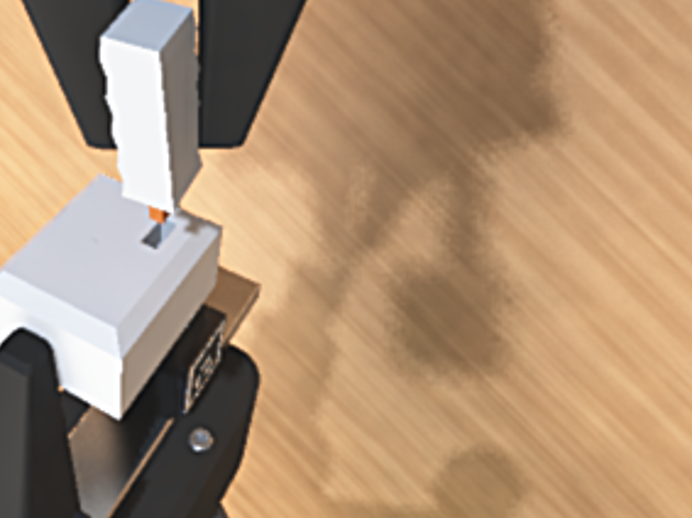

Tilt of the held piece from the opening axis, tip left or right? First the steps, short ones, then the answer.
Tip at x=166, y=207
20 mm back along its center line: x=154, y=93
If it were straight, that would be at x=175, y=80
The difference has a component of 19.1 px left
At about 8.86 px/mm, that's 19.1 / 8.86 = 2.2 mm
Its tail end leans asin(2.2 / 20) = 6° that way, so its tip points right
=> right
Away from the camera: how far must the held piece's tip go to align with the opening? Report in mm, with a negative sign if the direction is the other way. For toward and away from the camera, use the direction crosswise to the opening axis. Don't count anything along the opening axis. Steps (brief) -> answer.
Tip at x=166, y=207, opening at x=159, y=232
Gap along the axis ≈ 11.1 mm
Pushed straight in, it lands at x=162, y=264
Its miss has a component of 32.3 px towards the camera
Scale that way ≈ 5.07 px/mm
Offset = 32.3 / 5.07 = 6.4 mm
=> +6.4
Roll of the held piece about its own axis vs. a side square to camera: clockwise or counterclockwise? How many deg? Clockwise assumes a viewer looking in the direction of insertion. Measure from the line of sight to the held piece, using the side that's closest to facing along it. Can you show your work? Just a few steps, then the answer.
Across its tip, its midline runs from x=159, y=205 to x=173, y=209
Square to the camera, that would run from x=158, y=208 to x=173, y=206
So it's rolled about 31° clockwise
=> clockwise, 31°
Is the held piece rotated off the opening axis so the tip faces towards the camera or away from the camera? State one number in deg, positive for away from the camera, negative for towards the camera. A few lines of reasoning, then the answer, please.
If it were straight, the held piece would be seen about 47° from end-on
It's seen about 40° from end-on
Its tail end leans 47 - 40 = 7° towards the camera, so its tip points away from the camera
=> +7
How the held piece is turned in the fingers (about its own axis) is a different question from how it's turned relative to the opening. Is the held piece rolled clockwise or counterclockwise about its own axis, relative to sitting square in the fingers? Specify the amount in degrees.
clockwise, 27°
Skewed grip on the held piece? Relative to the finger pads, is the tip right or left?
right
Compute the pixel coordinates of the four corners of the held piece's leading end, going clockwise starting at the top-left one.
x=168, y=190, x=182, y=195, x=163, y=224, x=150, y=220
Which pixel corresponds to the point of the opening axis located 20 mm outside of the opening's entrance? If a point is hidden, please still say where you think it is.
x=166, y=123
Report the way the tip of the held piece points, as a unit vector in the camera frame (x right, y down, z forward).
[0.04, 0.68, 0.73]
